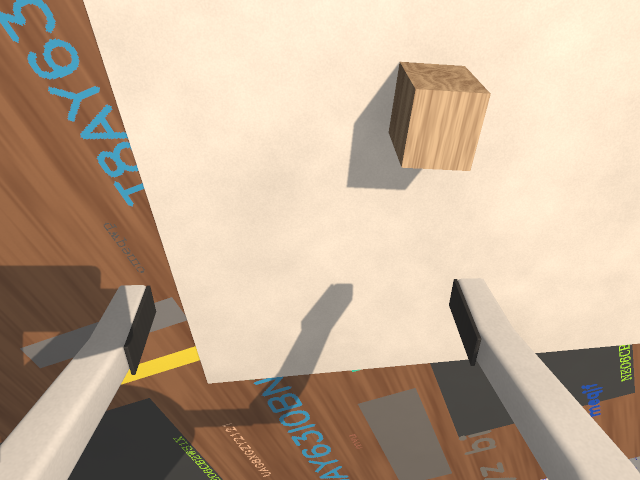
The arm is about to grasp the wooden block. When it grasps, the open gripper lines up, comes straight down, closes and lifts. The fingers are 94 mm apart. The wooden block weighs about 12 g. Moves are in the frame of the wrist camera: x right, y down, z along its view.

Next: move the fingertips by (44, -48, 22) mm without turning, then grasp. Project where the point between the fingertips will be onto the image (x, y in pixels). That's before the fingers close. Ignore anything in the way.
(428, 154)

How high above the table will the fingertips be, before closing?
21 mm

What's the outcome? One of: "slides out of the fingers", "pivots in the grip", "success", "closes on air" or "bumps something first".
success

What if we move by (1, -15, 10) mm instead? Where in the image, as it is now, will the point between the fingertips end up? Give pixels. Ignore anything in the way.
(308, 246)

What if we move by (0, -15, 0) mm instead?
(303, 248)
